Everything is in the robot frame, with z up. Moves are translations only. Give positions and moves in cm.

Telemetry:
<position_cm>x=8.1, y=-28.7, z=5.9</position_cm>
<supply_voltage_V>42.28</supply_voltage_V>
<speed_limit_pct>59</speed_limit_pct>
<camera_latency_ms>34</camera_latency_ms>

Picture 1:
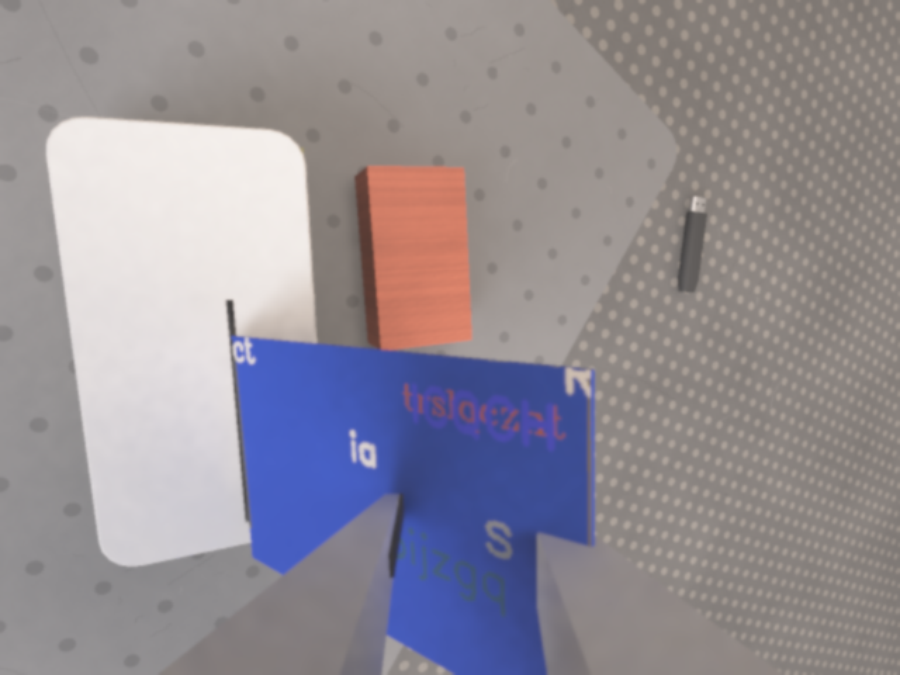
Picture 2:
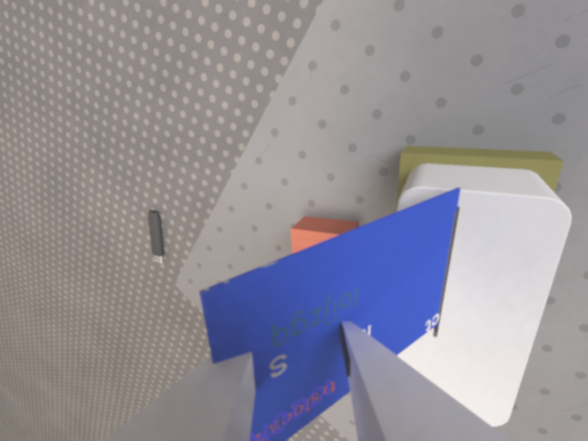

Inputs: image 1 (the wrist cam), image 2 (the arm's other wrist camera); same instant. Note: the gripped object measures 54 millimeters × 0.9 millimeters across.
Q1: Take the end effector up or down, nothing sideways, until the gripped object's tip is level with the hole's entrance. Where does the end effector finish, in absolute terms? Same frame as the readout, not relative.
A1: x=8.1, y=-28.7, z=5.6
